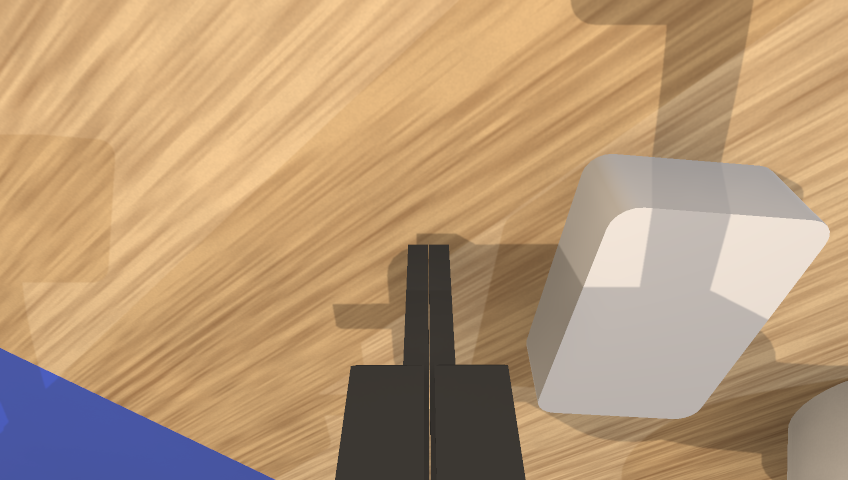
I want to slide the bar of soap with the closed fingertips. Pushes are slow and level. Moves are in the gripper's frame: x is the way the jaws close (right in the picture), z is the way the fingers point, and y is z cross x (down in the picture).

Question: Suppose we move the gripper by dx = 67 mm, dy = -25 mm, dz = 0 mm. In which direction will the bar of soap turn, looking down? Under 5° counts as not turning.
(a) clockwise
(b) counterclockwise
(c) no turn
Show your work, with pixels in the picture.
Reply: The push goes from [428, 271] to [685, 200].
In the picture, it goes mostly right.
The center of mass is at [646, 301]. Projected to the push's height, it's at [639, 286].
The push's line passes above the center of mass.
Pushing right, above the center of mass, turns it clockwise.
Answer: a

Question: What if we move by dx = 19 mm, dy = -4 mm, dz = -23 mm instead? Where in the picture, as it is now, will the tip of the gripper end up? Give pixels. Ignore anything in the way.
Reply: [502, 320]

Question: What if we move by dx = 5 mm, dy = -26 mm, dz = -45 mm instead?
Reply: [455, 331]

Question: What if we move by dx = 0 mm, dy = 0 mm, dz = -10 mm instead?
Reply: [428, 295]

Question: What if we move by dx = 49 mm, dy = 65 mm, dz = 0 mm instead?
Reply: [560, 399]
